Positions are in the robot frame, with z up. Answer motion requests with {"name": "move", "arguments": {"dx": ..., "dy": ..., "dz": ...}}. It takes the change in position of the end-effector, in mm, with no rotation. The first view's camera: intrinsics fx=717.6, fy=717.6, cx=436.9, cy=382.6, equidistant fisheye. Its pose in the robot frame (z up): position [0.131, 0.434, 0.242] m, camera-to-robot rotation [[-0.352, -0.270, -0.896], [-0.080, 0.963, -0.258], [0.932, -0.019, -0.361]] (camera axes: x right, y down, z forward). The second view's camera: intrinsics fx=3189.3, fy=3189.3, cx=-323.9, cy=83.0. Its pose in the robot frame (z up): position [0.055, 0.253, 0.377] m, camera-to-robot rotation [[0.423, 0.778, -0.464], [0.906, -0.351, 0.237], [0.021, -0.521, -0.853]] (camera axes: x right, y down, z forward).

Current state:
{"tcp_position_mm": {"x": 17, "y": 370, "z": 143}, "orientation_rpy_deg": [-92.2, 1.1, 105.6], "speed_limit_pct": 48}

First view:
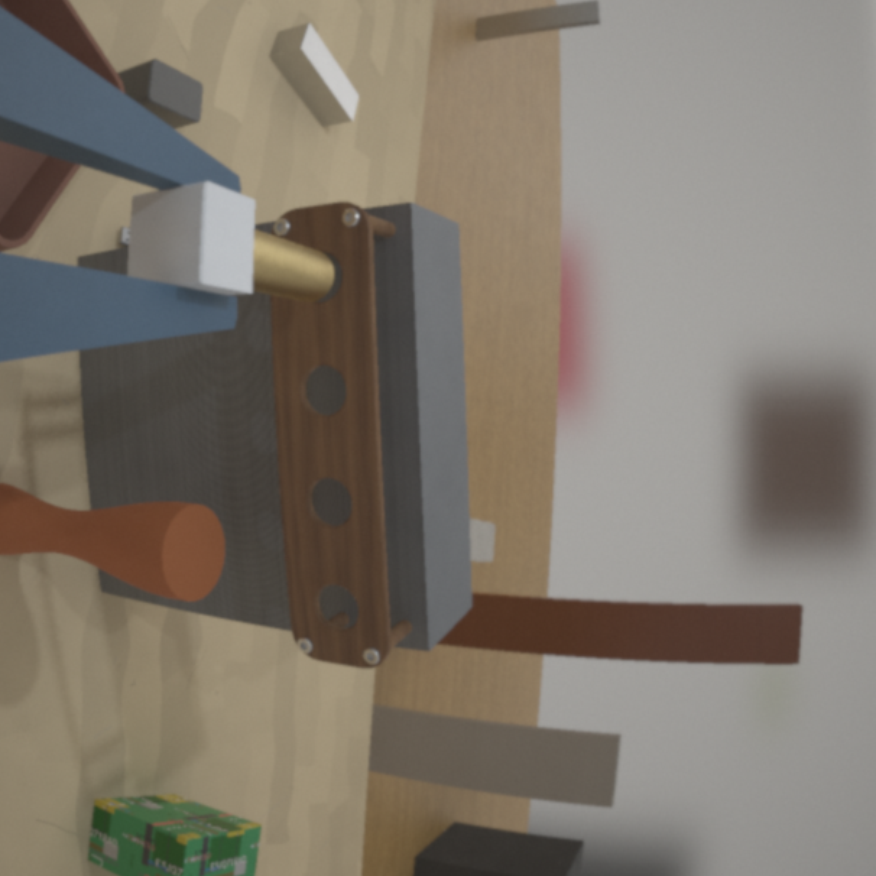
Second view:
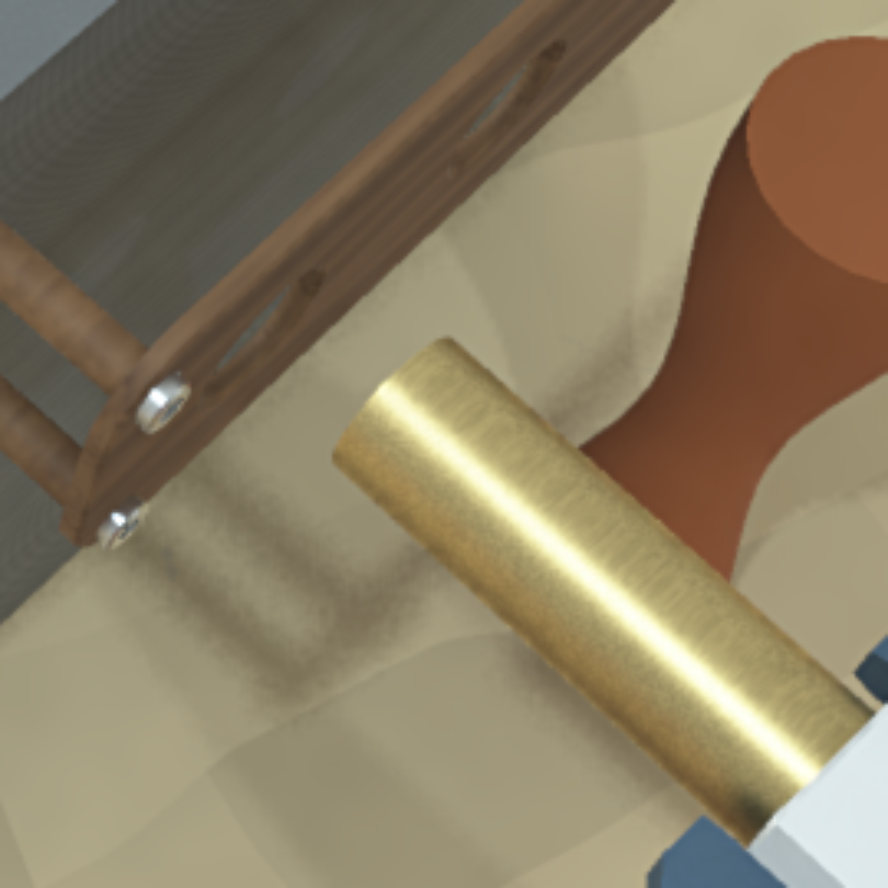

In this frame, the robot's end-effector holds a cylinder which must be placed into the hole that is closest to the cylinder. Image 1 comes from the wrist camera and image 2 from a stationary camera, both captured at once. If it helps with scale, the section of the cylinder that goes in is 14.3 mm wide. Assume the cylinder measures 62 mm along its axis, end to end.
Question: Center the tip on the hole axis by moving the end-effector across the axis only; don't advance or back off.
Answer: {"name": "move", "arguments": {"dx": 0, "dy": -1, "dz": -4}}
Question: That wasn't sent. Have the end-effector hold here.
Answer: {"name": "move", "arguments": {"dx": 0, "dy": 0, "dz": 0}}
